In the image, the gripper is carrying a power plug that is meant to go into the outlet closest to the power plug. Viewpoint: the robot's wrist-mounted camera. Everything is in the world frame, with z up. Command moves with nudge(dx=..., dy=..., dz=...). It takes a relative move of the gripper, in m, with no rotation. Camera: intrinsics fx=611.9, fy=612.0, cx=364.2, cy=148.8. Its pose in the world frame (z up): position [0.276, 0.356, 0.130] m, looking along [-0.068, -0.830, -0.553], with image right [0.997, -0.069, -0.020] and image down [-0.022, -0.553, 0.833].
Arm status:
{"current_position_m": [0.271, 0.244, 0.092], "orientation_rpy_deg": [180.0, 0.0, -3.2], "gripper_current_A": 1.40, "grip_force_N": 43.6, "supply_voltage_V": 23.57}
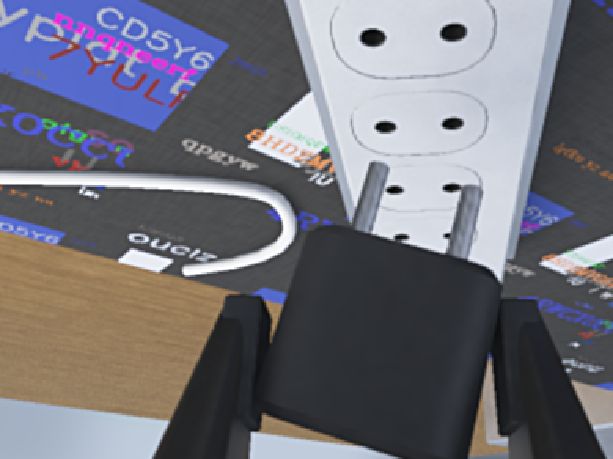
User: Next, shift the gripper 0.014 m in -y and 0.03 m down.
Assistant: nudge(dx=0.000, dy=-0.014, dz=-0.030)
